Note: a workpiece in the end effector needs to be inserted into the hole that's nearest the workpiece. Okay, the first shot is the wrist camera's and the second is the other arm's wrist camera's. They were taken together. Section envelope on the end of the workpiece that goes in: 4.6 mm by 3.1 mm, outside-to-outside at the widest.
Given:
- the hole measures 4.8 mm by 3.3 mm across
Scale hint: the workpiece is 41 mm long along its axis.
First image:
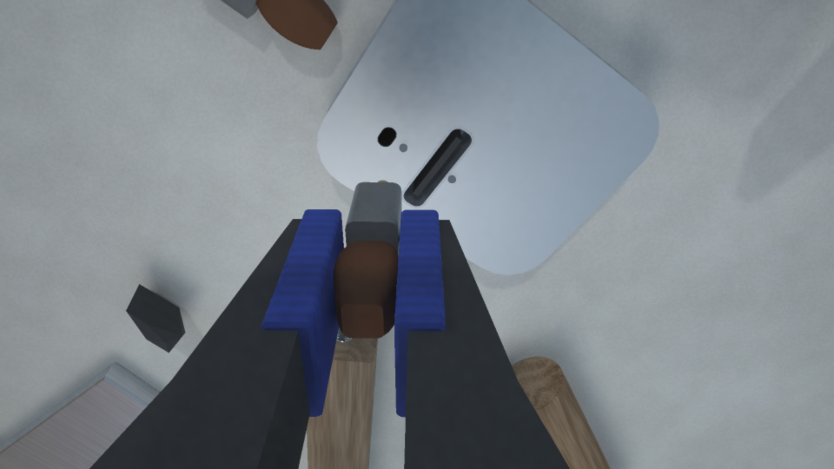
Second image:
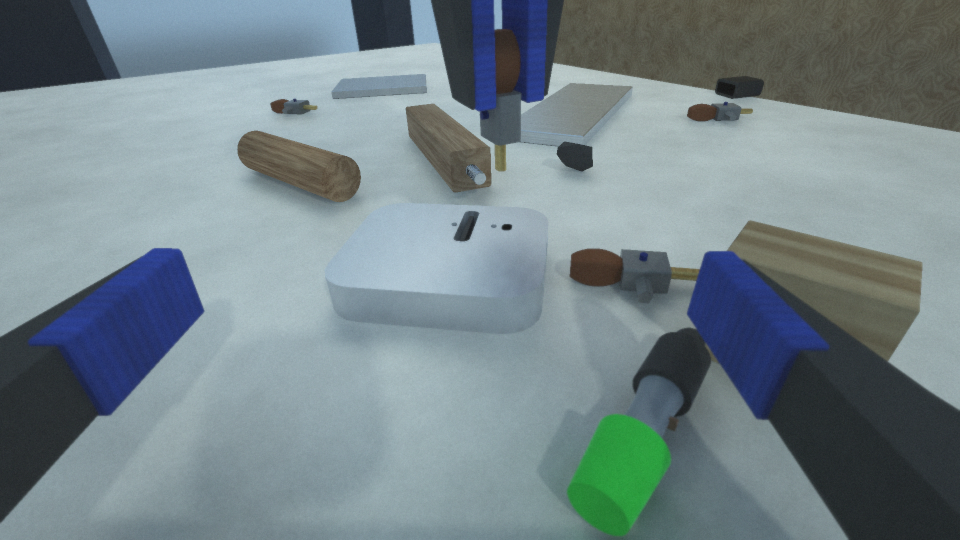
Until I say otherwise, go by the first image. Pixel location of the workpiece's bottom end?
(383, 189)
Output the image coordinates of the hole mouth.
(387, 137)
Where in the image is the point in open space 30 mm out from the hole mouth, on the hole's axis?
(376, 197)
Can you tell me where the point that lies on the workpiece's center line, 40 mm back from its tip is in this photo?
(363, 315)
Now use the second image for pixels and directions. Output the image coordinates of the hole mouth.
(506, 227)
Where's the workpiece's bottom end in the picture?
(500, 169)
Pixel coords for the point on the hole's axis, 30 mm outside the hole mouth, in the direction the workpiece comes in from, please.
(506, 143)
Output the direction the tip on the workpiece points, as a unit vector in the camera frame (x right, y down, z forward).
[0.04, 0.84, 0.55]
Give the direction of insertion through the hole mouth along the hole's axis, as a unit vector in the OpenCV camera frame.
[0.04, 0.84, 0.55]
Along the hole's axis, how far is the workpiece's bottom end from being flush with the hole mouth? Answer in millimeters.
20 mm
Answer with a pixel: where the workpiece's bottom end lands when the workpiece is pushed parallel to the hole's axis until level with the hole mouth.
(501, 223)
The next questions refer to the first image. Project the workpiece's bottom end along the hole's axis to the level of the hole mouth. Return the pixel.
(389, 150)
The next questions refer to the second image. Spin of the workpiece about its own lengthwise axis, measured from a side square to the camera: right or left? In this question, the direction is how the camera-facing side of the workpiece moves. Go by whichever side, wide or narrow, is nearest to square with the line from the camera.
Right
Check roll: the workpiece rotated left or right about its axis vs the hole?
Right
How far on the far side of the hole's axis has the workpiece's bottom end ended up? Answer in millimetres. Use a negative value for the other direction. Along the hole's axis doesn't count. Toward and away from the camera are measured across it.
3
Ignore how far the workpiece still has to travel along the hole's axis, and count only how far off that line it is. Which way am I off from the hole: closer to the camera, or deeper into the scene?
Deeper into the scene.
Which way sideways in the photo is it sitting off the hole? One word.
left
